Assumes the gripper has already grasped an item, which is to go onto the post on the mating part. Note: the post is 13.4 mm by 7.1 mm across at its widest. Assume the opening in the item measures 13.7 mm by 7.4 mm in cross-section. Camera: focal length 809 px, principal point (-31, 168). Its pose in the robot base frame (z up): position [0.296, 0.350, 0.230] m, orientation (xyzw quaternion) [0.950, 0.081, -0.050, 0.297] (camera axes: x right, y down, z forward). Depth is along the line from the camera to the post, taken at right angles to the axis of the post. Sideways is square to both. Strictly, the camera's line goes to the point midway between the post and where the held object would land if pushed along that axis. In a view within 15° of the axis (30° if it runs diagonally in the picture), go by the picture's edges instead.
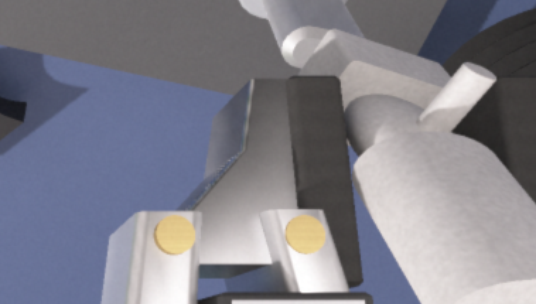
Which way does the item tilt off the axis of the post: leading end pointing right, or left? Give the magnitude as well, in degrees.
4 deg left

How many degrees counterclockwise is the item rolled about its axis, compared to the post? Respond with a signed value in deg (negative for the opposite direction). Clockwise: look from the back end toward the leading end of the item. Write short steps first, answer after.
Across its leading end, its midline runs from (335, 113) to (386, 45)
Matched to the post, that would run from (341, 114) to (380, 43)
So it's rolled about 9° clockwise
Answer: -9

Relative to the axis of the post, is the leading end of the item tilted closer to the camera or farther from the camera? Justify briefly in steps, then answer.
If it were straight, the item would be seen about 32° from end-on
It's seen about 41° from end-on
Its back end leans 41 - 32 = 9° farther from the camera, so its leading end points closer to the camera
Answer: closer

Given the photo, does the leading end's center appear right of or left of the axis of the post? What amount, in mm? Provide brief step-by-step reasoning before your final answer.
Leading end at (360, 80), post at (327, 55)
Gap along the axis ≈ 10.2 mm
Pushed straight on, it lands at (343, 49)
Its miss has a component of 16.9 px right
Scale that way ≈ 7.2 px/mm
Offset = 16.9 / 7.2 = 2.3 mm
Answer: 2.3 mm right

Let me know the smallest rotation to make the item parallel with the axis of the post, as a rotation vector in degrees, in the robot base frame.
[-4, -9, 0]

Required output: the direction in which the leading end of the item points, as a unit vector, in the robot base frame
[-0.15, 0.06, -0.99]

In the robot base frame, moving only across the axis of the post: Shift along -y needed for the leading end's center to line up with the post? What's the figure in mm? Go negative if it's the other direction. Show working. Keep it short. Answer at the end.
Move right ≈ -2.3 mm, along [0.73, 0.68, 0.00]
Move farther from the camera ≈ -0.2 mm, along [0.68, -0.73, 0.00]
y: -2.3 × 0.68 + -0.2 × -0.73 = -1.4 mm
Answer: 1.4

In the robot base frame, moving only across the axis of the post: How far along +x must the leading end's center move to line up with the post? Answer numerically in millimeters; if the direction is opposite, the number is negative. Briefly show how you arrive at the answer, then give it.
Move right ≈ -2.3 mm, along [0.73, 0.68, 0.00]
Move farther from the camera ≈ -0.2 mm, along [0.68, -0.73, 0.00]
x: -2.3 × 0.73 + -0.2 × 0.68 = -1.8 mm
Answer: -1.8

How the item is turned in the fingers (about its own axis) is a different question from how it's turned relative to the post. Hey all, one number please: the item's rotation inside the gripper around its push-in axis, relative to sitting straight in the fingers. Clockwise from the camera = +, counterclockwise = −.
19°

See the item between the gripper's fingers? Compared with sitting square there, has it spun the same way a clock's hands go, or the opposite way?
It has spun the same way as a clock's hands, by 19°.
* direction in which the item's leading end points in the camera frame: [0.00, -0.63, 0.78]
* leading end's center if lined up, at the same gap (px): (343, 86)
